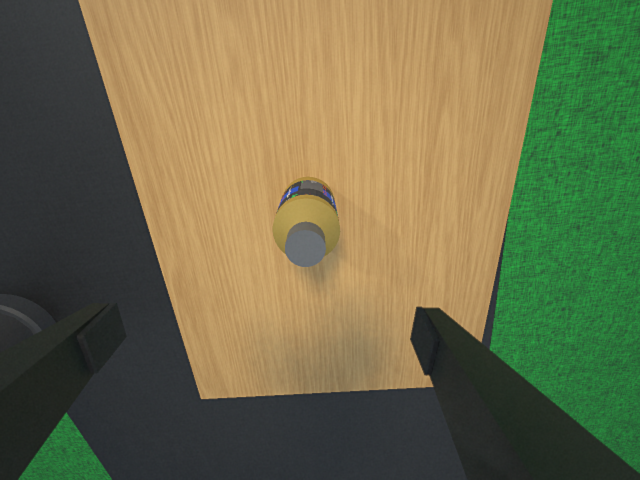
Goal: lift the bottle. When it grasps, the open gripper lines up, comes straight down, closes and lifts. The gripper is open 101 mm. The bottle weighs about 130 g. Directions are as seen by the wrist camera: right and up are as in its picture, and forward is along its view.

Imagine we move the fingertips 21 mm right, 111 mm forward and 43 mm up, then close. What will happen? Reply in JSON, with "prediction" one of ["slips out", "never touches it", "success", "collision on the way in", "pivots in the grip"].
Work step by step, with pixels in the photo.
Open fingertips: [253, 217] and [394, 220]
Their height above the table: 89 mm
Way in: clear.
The fingers overlap it by 17 mm from their tips.
They meet a corner or a slope.
That's too steep for friction to hold.
Answer: {"prediction": "slips out"}

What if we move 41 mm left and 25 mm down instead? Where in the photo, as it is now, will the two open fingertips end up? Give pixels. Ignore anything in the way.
[3, 392] and [296, 393]

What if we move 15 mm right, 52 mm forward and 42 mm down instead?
[217, 374] and [412, 375]
